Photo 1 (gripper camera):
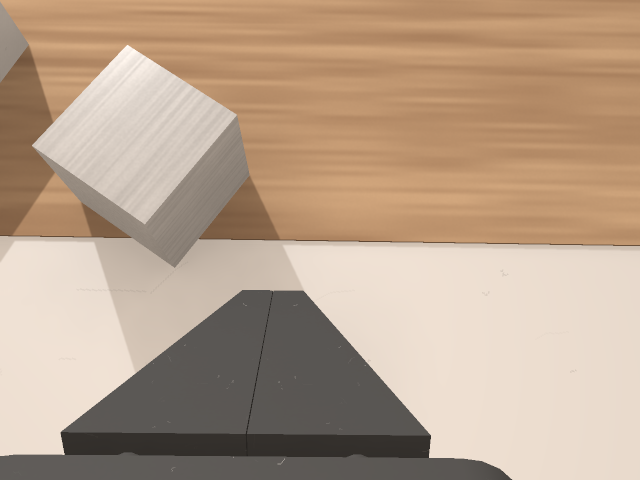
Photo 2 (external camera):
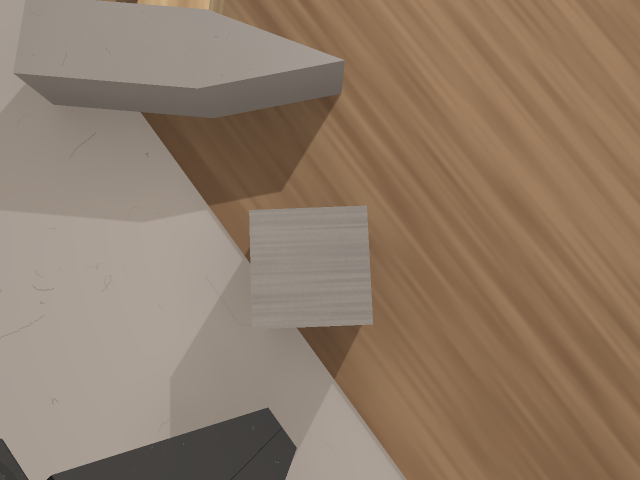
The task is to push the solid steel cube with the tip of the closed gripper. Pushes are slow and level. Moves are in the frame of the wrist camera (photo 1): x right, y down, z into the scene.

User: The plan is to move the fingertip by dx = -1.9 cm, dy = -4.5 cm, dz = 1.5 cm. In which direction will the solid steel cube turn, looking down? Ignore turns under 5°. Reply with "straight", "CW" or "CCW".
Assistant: CCW

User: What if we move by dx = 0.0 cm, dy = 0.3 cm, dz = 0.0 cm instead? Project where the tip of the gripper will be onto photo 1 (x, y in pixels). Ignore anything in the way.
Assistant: [273, 325]

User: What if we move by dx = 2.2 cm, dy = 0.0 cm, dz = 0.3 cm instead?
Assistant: [356, 312]
